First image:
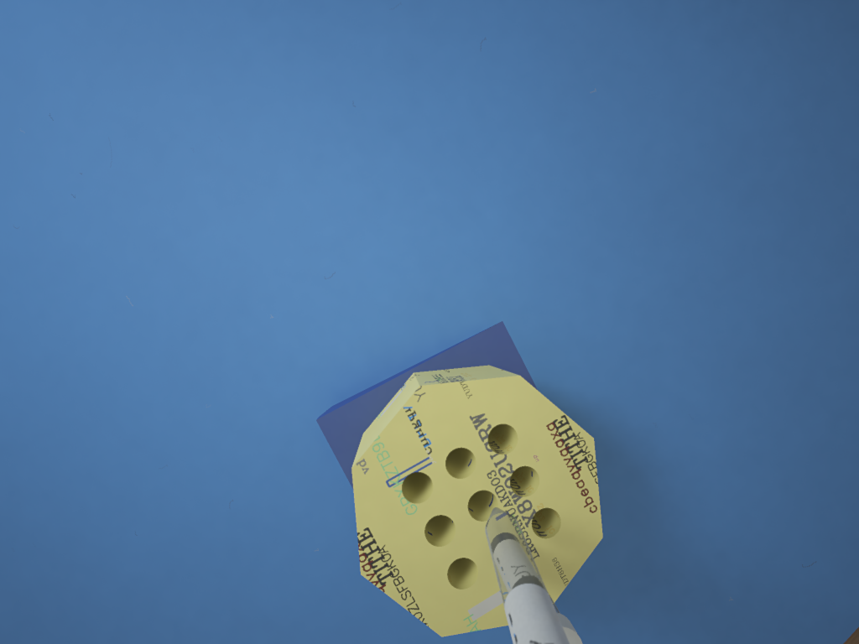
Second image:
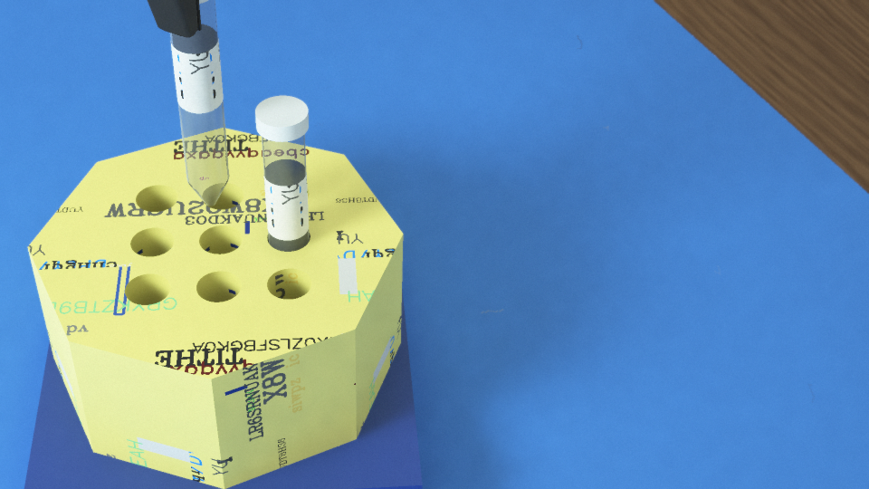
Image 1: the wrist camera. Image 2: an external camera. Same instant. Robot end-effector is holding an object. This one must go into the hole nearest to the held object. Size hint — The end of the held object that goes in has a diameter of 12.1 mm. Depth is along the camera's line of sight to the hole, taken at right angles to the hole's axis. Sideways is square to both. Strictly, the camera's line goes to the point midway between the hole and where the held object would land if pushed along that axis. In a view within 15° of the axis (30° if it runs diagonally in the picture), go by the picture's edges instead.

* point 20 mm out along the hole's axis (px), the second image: (215, 187)
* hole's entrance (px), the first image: (483, 505)
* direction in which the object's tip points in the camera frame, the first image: [0.00, -0.05, 1.00]
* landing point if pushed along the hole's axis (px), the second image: (213, 231)
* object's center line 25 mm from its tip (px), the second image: (204, 141)
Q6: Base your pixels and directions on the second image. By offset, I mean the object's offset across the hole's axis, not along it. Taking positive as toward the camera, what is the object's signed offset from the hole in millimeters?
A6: -3.8 mm
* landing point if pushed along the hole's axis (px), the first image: (488, 496)
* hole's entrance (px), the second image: (220, 239)
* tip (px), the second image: (210, 202)
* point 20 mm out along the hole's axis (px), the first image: (497, 534)
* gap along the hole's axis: 11.6 mm
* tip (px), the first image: (496, 511)
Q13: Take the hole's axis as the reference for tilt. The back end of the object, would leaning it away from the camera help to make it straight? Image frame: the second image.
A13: Yes
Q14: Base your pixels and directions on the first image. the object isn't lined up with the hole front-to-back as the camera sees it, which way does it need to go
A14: back, away from the camera
